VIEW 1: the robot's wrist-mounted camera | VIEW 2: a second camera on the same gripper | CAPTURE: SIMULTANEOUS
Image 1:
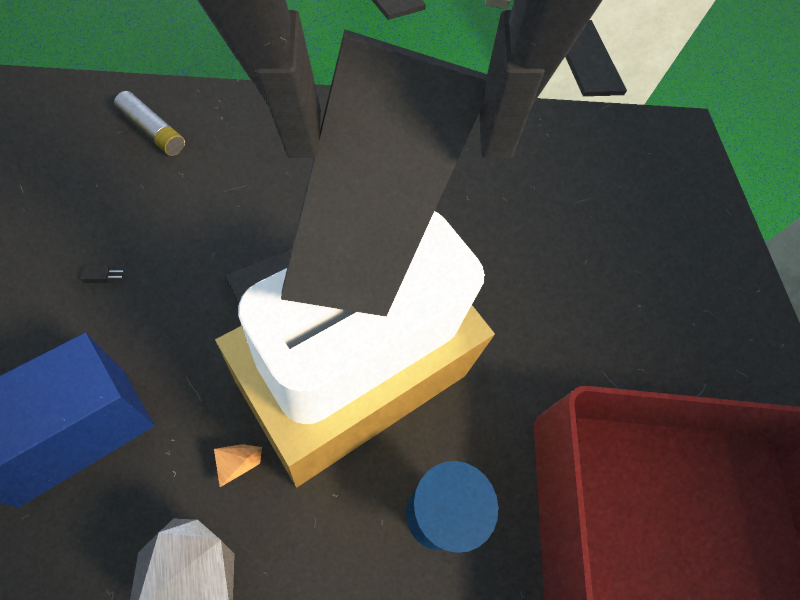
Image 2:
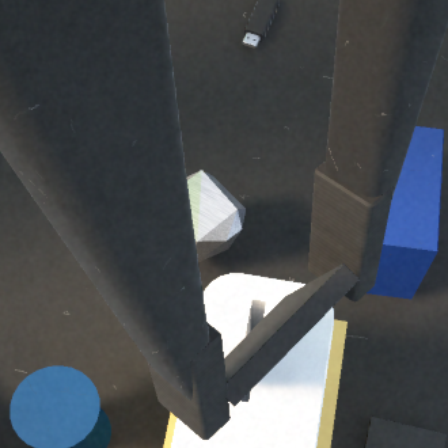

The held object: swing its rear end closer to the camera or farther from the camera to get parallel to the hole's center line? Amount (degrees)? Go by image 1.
Closer, 17°
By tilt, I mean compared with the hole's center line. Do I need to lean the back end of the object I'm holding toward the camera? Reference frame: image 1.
Yes.
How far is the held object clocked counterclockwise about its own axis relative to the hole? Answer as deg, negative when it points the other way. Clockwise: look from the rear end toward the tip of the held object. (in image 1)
-34
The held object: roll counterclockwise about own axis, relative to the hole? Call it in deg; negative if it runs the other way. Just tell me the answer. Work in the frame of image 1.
-34
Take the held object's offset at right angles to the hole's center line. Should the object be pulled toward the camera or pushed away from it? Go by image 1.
pulled
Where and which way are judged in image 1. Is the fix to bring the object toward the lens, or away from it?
Toward the lens, 0.7 mm.
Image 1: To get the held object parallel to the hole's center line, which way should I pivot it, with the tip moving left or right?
Right
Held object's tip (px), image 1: (335, 303)
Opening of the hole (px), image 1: (331, 318)
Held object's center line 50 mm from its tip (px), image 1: (378, 177)
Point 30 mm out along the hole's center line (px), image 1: (332, 275)
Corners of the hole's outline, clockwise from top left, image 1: (282, 337), (370, 289), (378, 300), (289, 349)
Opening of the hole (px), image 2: (250, 349)
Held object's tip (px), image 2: (250, 341)
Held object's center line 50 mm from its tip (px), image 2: (269, 338)
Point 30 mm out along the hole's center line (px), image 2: (252, 311)
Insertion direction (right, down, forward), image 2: [-0.05, 0.30, 0.95]
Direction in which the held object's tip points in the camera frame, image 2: [-0.12, -0.06, 0.99]
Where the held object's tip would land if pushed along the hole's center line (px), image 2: (249, 353)
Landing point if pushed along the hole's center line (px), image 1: (334, 316)
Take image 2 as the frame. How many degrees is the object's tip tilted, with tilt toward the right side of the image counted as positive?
-5°
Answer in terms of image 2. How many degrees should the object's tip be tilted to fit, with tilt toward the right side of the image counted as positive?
5°
